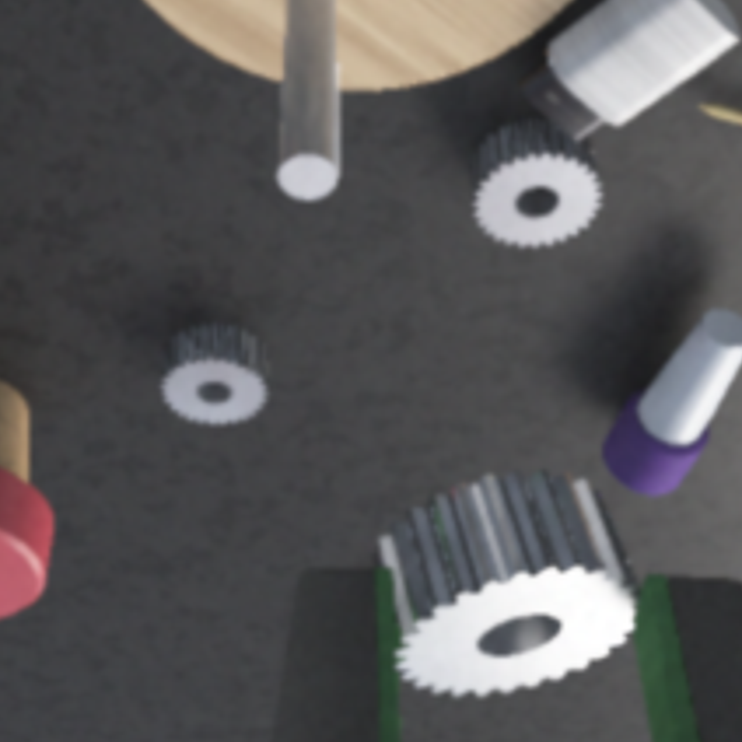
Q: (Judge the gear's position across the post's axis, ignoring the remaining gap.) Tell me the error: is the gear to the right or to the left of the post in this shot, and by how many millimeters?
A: To the right, 15.7 millimeters
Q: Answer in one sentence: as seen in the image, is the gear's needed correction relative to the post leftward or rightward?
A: Its needed correction is leftward.
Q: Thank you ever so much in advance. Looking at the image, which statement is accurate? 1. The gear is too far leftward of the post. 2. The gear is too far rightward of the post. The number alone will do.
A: 2
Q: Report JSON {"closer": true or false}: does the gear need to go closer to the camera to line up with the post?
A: {"closer": true}
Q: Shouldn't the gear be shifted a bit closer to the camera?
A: Yes
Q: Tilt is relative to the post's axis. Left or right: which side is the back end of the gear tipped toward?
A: Right
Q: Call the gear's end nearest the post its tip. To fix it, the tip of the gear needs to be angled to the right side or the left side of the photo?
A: It needs to be angled to the right side.
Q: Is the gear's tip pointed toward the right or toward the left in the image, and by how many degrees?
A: Toward the left, 11.2°
